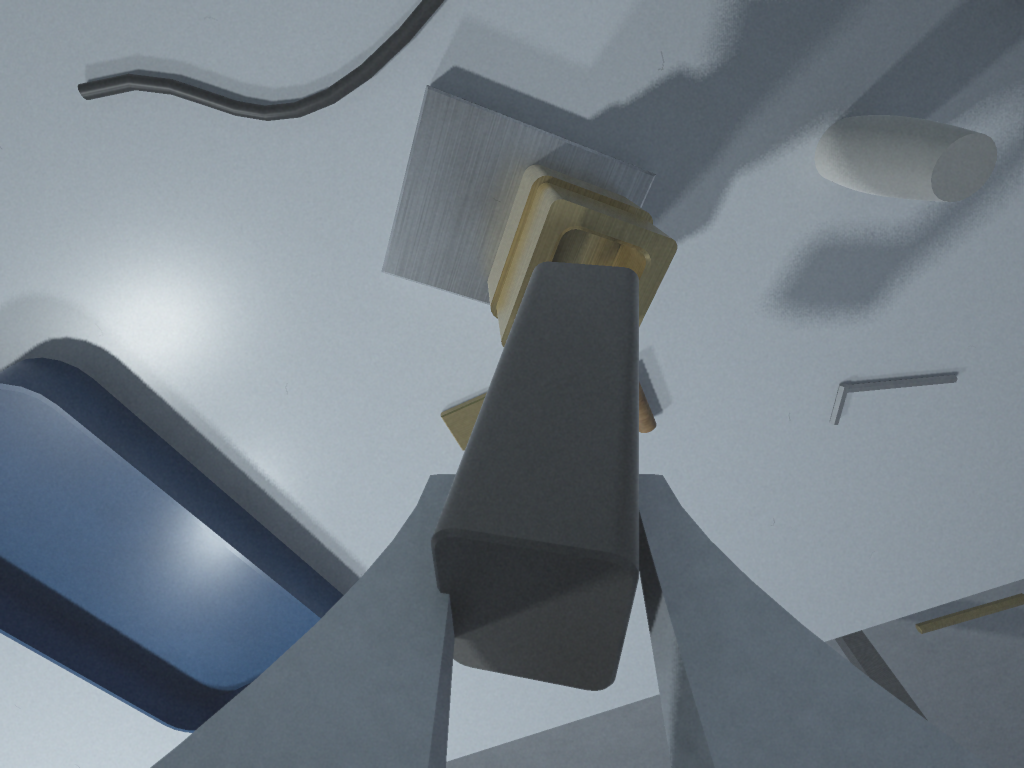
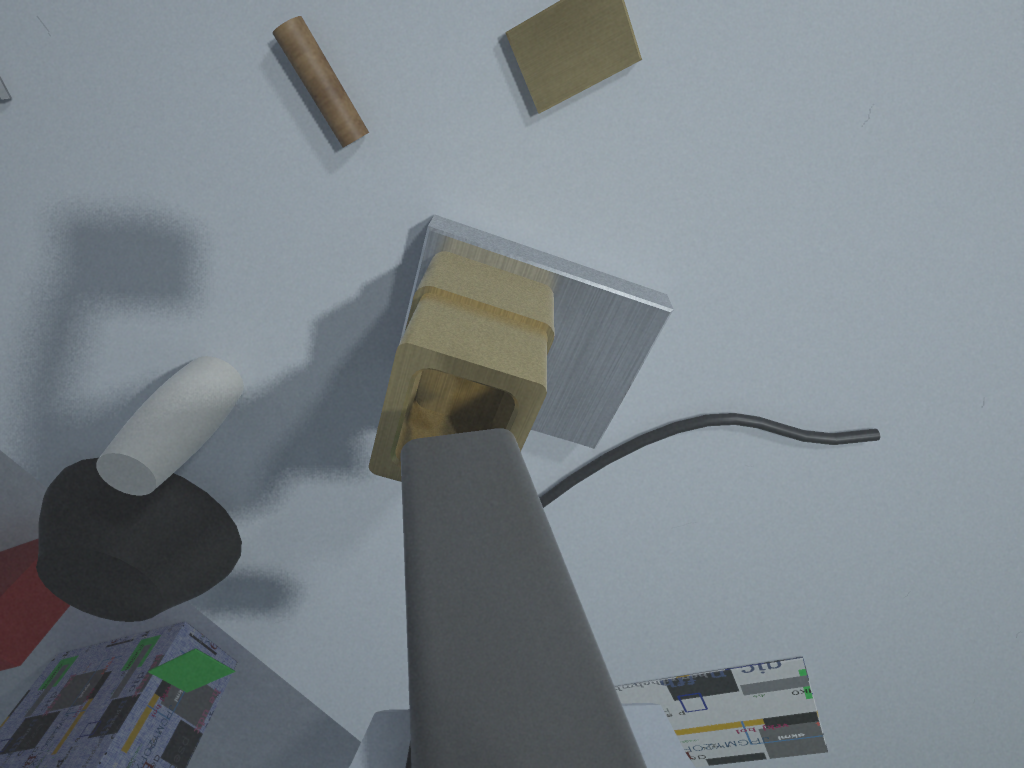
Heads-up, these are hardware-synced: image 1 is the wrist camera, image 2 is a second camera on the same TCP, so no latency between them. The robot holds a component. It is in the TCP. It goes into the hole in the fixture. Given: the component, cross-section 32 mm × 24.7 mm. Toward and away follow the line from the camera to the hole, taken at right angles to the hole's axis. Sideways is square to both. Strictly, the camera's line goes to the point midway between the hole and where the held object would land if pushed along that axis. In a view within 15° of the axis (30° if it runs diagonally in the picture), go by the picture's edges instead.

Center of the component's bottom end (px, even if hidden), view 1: (581, 324)
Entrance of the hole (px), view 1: (586, 296)
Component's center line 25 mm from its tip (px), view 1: (570, 383)
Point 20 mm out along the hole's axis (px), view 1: (602, 323)
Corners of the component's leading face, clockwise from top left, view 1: (535, 262), (638, 269), (621, 379), (533, 370)
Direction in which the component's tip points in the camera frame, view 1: [0.19, -0.58, 0.79]
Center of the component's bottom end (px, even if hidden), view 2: (462, 492)
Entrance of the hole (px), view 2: (452, 432)
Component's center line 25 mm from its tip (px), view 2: (478, 575)
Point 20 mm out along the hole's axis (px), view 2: (438, 488)
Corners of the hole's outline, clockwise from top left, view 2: (417, 367), (519, 398), (481, 488), (391, 463)
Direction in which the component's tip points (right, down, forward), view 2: [-0.20, -0.43, 0.88]
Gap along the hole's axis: 20.7 mm
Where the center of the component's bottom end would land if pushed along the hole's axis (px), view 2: (473, 434)
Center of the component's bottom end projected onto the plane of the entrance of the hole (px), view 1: (567, 295)
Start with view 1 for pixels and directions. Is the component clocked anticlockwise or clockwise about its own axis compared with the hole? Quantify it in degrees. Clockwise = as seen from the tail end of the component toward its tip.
19° anticlockwise
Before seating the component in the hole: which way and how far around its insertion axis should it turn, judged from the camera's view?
clockwise 19°
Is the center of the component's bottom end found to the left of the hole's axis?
Yes
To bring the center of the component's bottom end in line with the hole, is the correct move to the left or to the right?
Right
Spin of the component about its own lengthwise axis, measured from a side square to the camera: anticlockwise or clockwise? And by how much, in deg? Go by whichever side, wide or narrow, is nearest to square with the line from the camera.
4° anticlockwise
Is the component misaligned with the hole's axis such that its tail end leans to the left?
Yes
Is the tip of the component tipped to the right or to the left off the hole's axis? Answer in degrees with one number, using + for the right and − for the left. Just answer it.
17
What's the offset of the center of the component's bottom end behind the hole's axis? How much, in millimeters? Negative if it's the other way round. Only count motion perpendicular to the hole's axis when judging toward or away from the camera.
-3.0
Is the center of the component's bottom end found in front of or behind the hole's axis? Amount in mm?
3.0 mm in front
